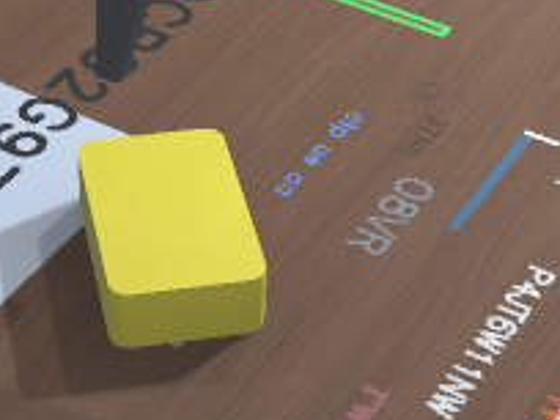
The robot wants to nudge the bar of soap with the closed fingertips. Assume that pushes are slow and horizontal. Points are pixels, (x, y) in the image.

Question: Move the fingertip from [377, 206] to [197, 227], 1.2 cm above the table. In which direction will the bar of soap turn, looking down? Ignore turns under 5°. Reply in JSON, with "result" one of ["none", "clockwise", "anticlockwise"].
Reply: {"result": "none"}
